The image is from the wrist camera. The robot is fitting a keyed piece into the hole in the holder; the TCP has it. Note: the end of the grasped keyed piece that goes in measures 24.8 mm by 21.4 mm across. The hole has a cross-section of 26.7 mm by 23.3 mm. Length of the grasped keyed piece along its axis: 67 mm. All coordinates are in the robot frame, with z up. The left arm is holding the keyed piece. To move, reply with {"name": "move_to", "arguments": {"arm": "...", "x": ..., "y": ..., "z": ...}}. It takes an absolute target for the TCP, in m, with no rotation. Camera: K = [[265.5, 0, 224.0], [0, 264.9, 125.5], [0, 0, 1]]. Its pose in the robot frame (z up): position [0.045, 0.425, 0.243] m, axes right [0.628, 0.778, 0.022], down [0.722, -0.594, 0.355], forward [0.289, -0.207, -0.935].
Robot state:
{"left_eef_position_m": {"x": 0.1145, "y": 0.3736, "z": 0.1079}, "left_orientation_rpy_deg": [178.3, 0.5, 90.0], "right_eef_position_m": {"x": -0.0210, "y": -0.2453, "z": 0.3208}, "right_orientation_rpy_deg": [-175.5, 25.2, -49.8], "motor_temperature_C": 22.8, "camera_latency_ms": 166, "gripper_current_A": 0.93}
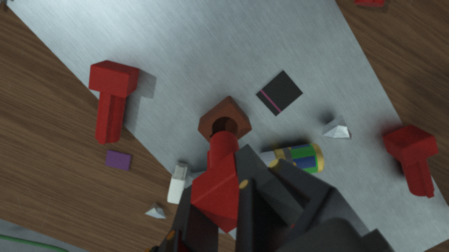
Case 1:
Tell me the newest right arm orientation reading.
[-175.5, 25.2, -49.8]

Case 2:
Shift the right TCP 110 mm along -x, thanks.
{"name": "move_to", "arguments": {"arm": "right", "x": -0.1310, "y": -0.2453, "z": 0.3208}}

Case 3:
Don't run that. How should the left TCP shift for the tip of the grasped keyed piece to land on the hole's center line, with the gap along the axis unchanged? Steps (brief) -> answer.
Now at {"x": 0.1145, "y": 0.3736, "z": 0.1079}
Move by {"x": 0.0022, "y": 0.0002, "z": 0.0000}
x: 0.1145 + 0.0022 = 0.1167
y: 0.3736 + 0.0002 = 0.3738
z: 0.1079 + 0.0000 = 0.1079
So: {"name": "move_to", "arguments": {"arm": "left", "x": 0.1167, "y": 0.3738, "z": 0.1079}}
